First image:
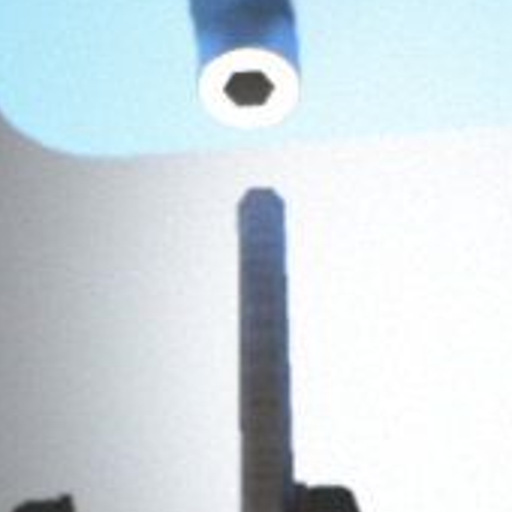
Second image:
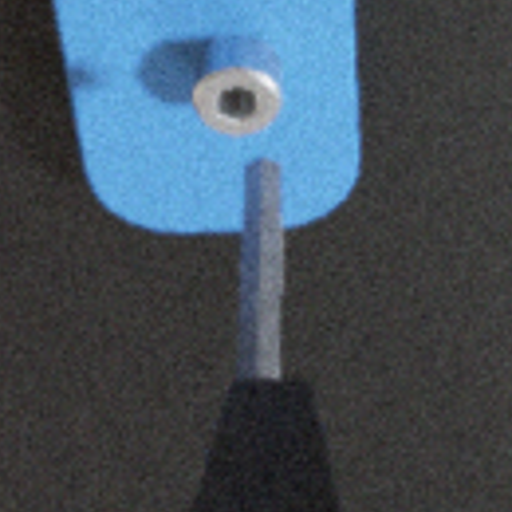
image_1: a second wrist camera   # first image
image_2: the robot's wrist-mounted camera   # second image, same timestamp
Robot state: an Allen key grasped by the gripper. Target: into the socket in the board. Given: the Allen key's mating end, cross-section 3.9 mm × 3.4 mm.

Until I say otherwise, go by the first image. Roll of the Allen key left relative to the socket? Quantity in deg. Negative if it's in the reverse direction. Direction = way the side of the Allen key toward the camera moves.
-1
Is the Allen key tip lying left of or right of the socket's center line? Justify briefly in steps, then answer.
Tip at (261, 200), socket at (248, 89)
Gap along the axis ≈ 10.5 mm
Pushed straight in, it lands at (259, 114)
Its miss has a component of 10.2 px right
Scale that way ≈ 12.0 px/mm
Offset = 10.2 / 12.0 = 0.8 mm
=> right
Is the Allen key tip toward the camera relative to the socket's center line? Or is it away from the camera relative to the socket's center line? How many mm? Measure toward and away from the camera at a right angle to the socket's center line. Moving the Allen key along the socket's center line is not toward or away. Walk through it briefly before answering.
The first image: tip at (261, 200), socket at (248, 89)
The second image: tip at (263, 170), socket at (236, 104)
Let g be the gap along the axis, d the offset away from the first image's camera, and s the offset to the right in the first image
s ≈ 0.8 mm
In the first image it looks 8.9 mm out along the axis: 0.64 g + 0.77 d = 8.9
In the second image it looks 2.8 mm across the axis (right is positive): 1.0 d - 0.04 s = 2.8
Solving: g = 10.5 mm, d = 2.8 mm
=> 2.8 mm away
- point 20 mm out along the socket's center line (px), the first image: (251, 259)
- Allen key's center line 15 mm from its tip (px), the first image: (264, 338)
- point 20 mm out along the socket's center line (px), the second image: (229, 248)
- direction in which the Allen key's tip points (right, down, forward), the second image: [-0.03, -0.68, 0.73]
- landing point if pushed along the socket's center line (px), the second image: (265, 98)
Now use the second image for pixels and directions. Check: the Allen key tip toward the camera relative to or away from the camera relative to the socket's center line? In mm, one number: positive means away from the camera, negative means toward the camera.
-0.9
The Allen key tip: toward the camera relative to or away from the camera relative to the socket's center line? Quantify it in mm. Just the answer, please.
0.9 mm toward
